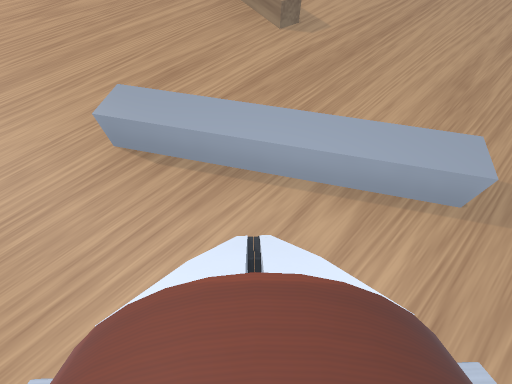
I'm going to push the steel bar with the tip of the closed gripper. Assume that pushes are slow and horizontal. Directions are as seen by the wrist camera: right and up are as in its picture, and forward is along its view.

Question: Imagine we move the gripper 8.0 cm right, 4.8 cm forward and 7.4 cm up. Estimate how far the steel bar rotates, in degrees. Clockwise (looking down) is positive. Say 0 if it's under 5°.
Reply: -27
